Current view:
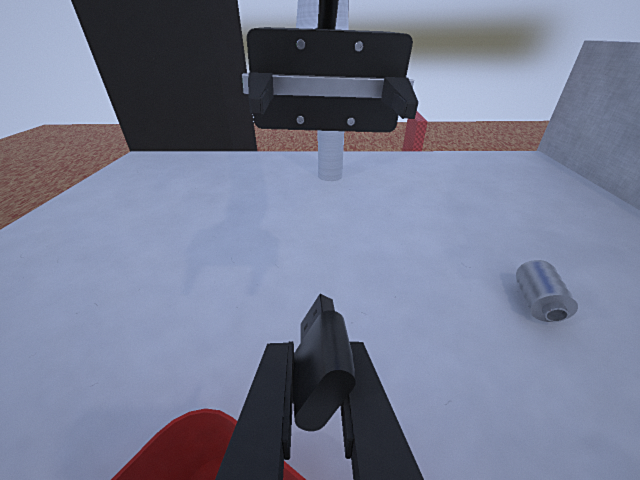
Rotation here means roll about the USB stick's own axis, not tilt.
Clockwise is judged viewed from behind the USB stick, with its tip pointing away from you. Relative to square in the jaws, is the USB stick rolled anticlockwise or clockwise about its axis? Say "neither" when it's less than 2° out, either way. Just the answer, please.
Clockwise

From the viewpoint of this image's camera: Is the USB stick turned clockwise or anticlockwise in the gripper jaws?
Clockwise

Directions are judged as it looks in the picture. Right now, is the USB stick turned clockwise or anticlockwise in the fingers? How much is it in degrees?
Clockwise, 30°

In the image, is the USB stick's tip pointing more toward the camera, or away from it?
Away
